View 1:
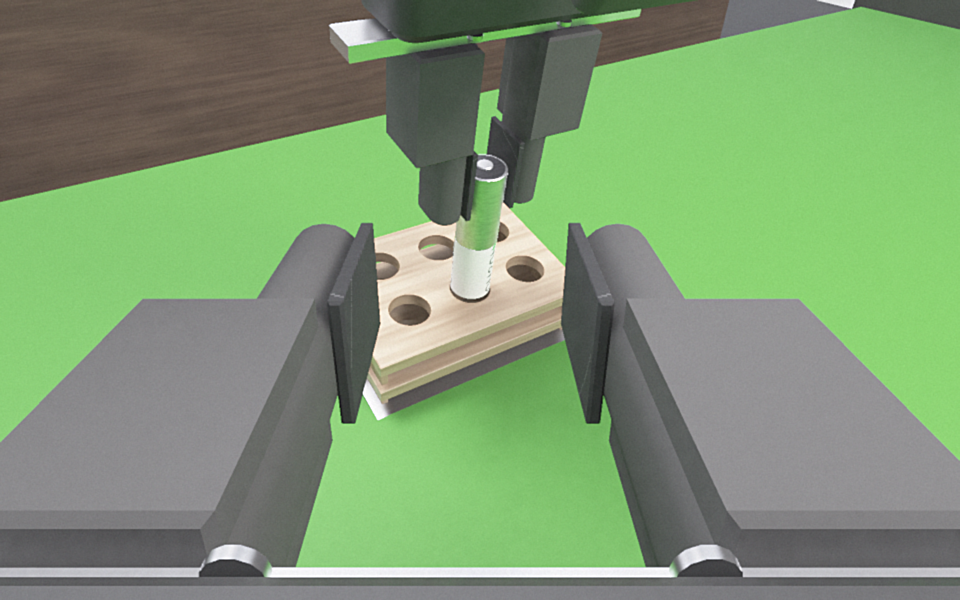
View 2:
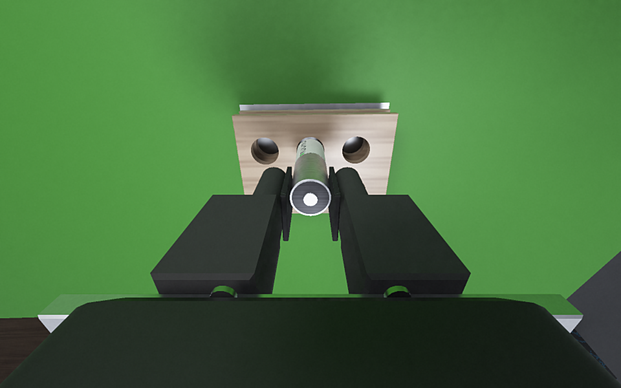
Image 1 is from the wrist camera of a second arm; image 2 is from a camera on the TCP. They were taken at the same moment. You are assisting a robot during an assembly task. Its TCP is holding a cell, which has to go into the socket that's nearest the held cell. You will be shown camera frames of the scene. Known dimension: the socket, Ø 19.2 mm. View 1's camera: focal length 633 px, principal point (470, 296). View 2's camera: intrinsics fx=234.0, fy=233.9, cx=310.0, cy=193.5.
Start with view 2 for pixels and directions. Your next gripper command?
It's lined up and straight, so push it straight in.
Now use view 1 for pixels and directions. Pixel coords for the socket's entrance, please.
(469, 288)
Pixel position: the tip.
(469, 285)
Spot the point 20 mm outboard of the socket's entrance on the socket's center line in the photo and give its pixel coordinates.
(474, 256)
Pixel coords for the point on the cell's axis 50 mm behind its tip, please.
(480, 197)
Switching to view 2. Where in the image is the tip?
(310, 152)
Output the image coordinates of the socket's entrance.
(310, 151)
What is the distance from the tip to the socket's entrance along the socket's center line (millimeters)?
2 mm
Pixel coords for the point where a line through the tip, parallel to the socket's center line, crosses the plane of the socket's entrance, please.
(310, 151)
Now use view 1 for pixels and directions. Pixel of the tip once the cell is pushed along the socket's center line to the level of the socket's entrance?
(469, 287)
